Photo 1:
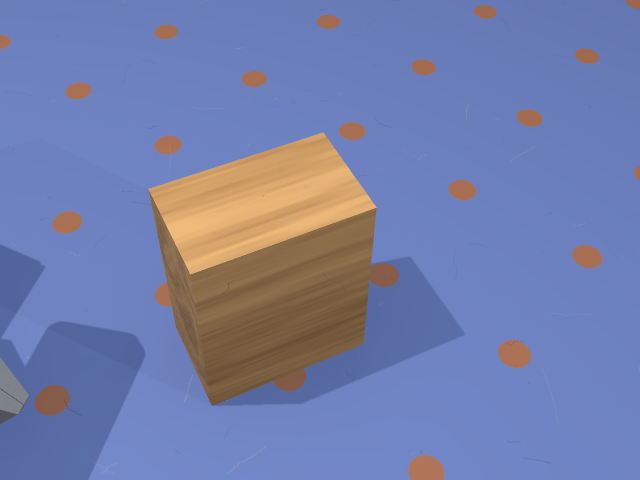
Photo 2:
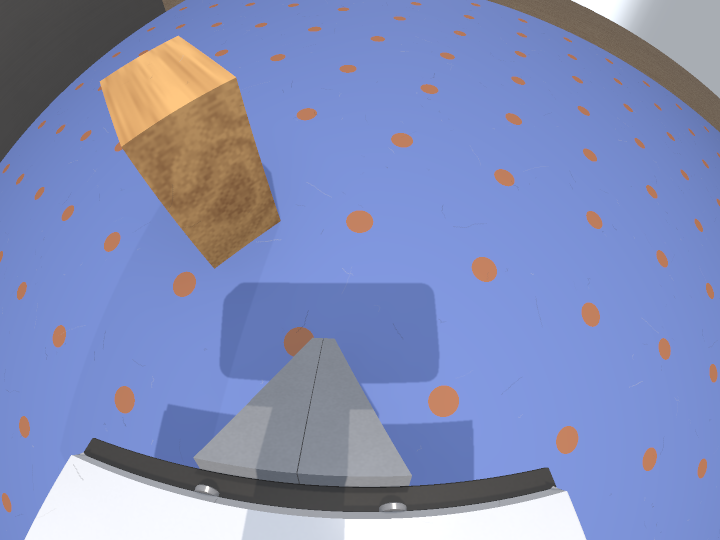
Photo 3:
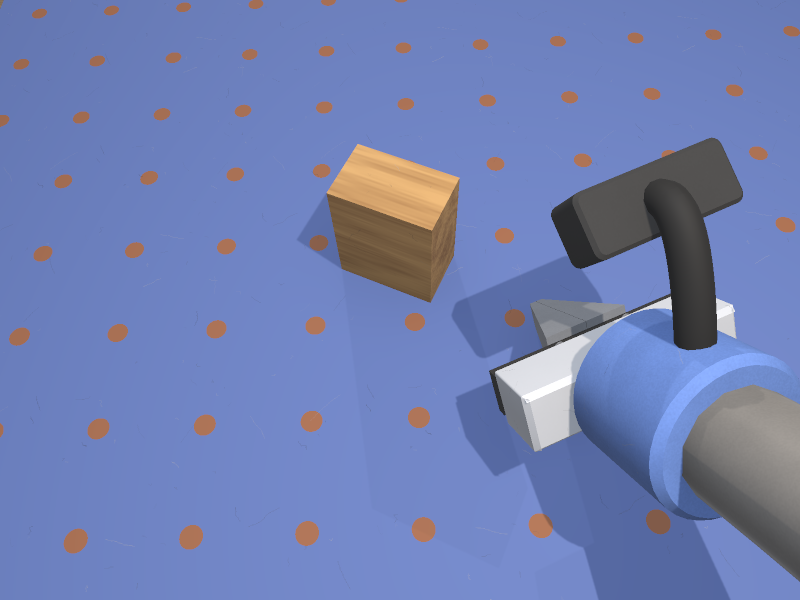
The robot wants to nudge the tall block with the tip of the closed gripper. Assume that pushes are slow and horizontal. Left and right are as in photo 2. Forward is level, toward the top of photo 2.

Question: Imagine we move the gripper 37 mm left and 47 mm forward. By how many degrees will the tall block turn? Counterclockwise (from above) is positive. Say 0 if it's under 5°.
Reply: 0
